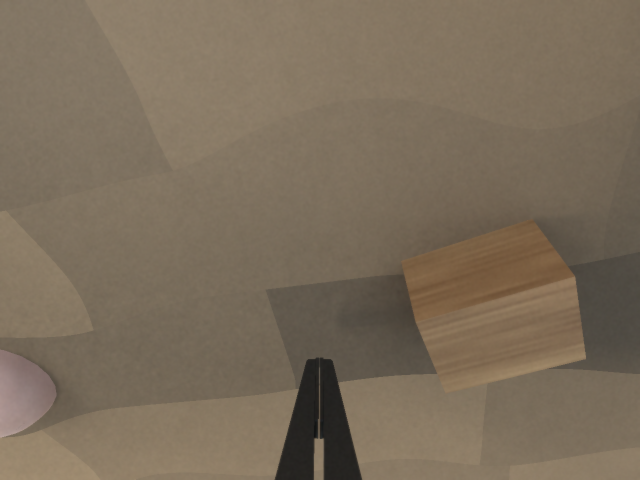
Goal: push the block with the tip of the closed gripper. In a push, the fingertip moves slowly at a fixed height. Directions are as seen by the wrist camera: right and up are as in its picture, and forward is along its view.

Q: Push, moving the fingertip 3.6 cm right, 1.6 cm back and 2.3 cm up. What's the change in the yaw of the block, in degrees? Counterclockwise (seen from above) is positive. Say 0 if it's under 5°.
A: -27

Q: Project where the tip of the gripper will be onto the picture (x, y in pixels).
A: [450, 299]

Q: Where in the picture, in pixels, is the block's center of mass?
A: [488, 307]

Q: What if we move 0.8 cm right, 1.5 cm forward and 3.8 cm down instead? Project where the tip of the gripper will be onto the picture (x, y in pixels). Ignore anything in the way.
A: [342, 465]

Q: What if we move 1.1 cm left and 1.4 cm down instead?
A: [283, 410]
